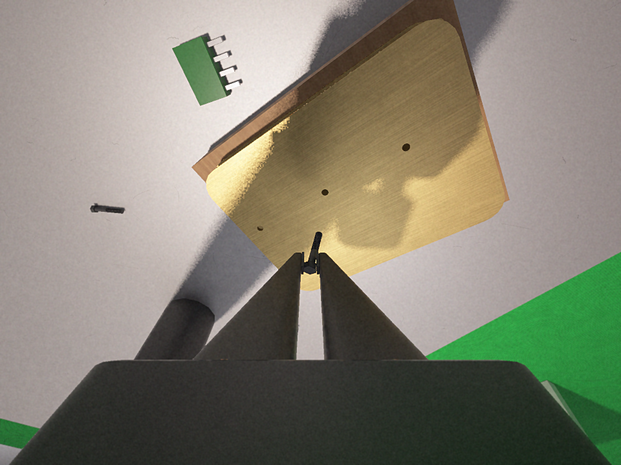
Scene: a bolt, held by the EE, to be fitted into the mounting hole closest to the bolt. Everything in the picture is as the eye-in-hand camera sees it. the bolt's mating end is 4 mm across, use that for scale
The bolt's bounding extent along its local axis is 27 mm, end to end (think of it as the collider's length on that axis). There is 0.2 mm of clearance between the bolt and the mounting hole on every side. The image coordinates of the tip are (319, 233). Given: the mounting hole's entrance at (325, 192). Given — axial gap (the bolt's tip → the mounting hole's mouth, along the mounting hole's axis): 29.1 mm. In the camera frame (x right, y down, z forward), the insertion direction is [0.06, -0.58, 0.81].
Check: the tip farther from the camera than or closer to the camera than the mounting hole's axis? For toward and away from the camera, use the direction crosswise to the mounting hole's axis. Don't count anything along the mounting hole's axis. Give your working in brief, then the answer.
Tip at (319, 233), mounting hole at (325, 192)
Gap along the axis ≈ 29.1 mm
Pushed straight in, it lands at (320, 207)
Its miss has a component of 15.6 px farther from the camera
Scale that way ≈ 1.41 px/mm
Offset = 15.6 / 1.41 = 11.1 mm
Final answer: Farther

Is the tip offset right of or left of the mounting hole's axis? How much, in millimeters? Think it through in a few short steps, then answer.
Tip at (319, 233), mounting hole at (325, 192)
Gap along the axis ≈ 29.1 mm
Pushed straight in, it lands at (320, 207)
Its miss has a component of 3.7 px left
Scale that way ≈ 1.59 px/mm
Offset = 3.7 / 1.59 = 2.3 mm
Final answer: 2.3 mm left

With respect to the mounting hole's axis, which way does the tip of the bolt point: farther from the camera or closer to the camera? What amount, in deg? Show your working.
Tip at (319, 233)
20 mm back along its center line: (312, 260)
If it were straight, that would be at (317, 257)
The difference has a component of 3.7 px farther from the camera
At about 1.53 px/mm, that's 3.7 / 1.53 = 2.4 mm
Its rear end leans asin(2.4 / 20) = 7° that way, so its tip points closer to the camera
Final answer: 7° closer

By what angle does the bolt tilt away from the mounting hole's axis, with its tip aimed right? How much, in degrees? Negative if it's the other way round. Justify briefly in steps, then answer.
Tip at (319, 233)
20 mm back along its center line: (312, 260)
If it were straight, that would be at (317, 257)
The difference has a component of 5.6 px left
At about 2.01 px/mm, that's 5.6 / 2.01 = 2.8 mm
Its rear end leans asin(2.8 / 20) = 8° that way, so its tip points right
Final answer: +8

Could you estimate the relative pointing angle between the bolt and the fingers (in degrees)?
22

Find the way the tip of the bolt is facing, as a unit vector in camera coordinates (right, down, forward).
[0.20, -0.66, 0.72]
